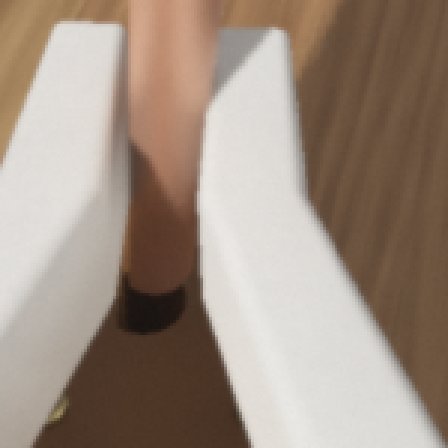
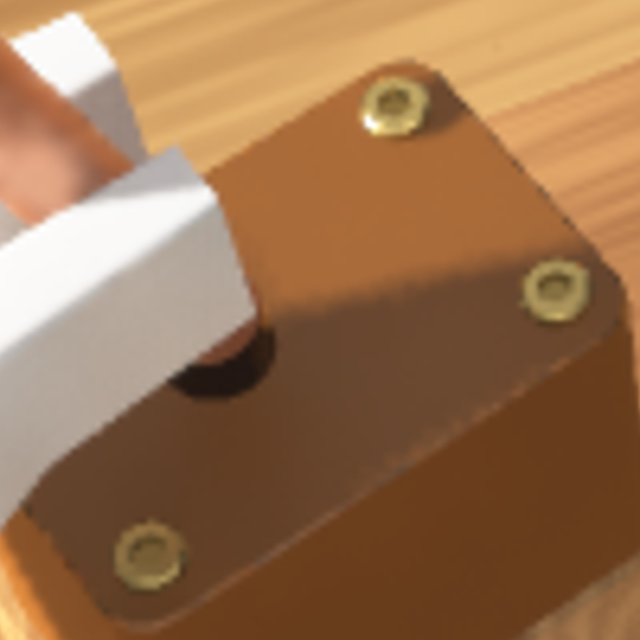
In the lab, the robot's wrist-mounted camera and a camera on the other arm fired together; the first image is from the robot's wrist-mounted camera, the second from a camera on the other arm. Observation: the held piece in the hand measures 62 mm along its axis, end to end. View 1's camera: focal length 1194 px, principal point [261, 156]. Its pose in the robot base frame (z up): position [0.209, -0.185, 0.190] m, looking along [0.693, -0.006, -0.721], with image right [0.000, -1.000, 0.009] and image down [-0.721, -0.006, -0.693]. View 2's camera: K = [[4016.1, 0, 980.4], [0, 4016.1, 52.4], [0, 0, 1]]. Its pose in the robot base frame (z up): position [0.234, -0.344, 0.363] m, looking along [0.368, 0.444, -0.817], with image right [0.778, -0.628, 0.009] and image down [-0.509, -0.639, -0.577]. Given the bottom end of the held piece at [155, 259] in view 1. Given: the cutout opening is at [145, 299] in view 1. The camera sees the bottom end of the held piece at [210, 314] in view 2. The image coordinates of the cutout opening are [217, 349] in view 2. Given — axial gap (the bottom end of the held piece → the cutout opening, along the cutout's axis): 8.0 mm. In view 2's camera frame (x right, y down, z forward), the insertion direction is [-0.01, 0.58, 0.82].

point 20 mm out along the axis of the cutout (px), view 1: [134, 185]
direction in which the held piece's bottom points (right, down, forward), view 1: [-0.10, 0.47, 0.88]
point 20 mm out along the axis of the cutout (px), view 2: [180, 219]
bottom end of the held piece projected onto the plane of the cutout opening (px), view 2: [225, 364]
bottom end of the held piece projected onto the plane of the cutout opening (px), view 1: [158, 302]
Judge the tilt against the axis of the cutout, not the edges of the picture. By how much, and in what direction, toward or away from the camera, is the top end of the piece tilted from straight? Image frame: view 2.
10° toward the camera
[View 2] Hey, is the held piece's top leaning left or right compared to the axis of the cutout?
left
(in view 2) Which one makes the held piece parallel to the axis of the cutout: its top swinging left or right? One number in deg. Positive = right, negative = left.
13
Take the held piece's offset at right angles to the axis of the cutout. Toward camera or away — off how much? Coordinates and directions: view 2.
1.6 mm toward the camera.
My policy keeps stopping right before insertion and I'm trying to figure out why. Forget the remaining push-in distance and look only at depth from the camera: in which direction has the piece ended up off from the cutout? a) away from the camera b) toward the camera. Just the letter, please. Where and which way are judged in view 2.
b
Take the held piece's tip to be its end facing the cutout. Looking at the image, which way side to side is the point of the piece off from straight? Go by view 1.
Left
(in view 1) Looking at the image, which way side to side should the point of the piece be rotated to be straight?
Right
